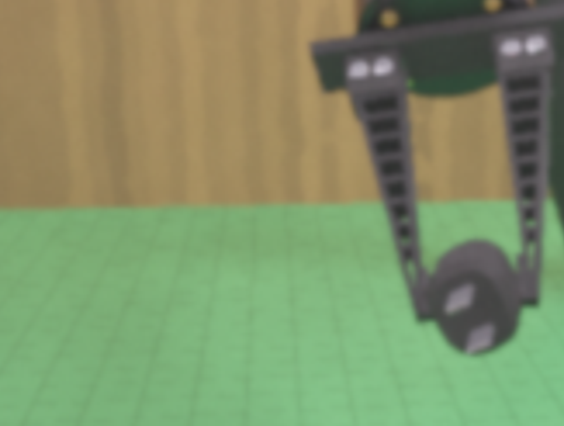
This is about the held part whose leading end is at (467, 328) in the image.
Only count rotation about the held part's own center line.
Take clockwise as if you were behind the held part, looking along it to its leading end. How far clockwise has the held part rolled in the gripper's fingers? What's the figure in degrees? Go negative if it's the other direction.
17.4
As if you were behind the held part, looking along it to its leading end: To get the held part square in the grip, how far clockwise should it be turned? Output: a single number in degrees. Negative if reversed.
-17.4
